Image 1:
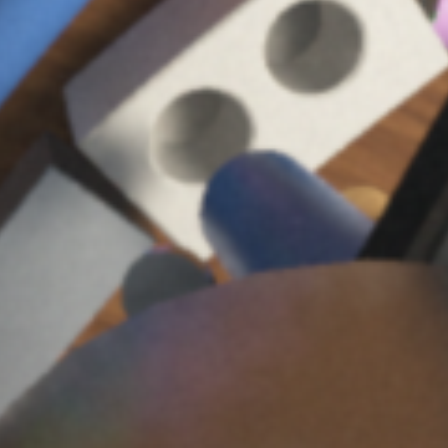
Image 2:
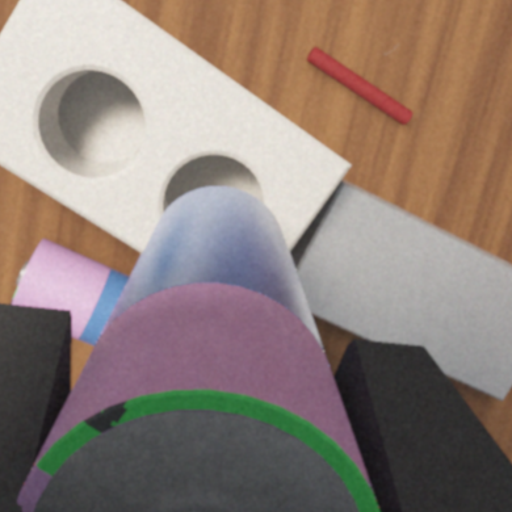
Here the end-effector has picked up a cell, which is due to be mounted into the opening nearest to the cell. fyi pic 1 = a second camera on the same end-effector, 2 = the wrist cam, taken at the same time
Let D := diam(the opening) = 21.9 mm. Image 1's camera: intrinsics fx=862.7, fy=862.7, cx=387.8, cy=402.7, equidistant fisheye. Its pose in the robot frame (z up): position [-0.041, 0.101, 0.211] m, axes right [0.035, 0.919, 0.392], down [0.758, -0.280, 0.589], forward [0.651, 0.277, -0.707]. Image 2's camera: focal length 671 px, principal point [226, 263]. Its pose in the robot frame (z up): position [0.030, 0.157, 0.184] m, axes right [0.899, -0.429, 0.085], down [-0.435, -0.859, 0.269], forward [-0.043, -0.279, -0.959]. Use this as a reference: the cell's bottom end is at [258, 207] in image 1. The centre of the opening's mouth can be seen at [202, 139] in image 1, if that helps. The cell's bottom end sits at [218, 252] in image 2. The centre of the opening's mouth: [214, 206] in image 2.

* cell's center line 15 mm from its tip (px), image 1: [287, 239]
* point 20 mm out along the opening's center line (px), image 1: [224, 174]
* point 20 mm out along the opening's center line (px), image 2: [221, 226]
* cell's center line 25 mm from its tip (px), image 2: [214, 304]
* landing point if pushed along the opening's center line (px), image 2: [204, 204]
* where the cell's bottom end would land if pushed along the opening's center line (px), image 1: [206, 130]

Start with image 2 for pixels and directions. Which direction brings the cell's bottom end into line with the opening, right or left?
right

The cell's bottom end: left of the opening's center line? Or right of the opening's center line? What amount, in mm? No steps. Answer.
2.0 mm left

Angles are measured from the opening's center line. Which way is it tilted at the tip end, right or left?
right

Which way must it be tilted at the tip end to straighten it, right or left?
left

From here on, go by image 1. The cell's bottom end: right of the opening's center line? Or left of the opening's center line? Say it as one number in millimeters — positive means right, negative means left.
+1.1

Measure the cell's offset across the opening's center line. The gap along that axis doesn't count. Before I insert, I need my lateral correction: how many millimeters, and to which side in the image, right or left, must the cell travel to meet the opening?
1.1 mm, left
